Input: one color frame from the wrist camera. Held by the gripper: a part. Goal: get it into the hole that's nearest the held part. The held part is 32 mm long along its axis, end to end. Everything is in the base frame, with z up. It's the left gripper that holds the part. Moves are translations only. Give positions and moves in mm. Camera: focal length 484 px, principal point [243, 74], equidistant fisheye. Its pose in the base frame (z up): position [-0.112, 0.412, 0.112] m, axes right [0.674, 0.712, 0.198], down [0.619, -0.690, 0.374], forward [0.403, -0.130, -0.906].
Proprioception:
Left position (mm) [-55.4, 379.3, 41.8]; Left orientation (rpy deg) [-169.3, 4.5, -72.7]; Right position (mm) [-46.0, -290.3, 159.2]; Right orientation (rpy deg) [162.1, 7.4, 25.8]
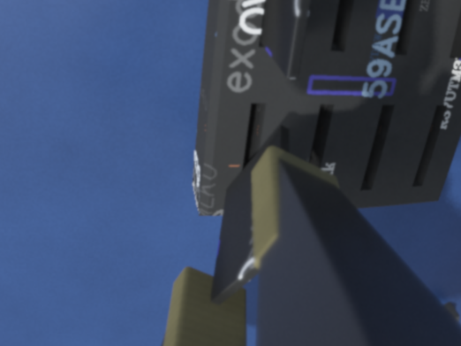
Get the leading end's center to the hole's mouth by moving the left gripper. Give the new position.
[-55.0, 379.0, 37.2]

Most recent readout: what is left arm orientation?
[-169.3, 4.5, -72.7]
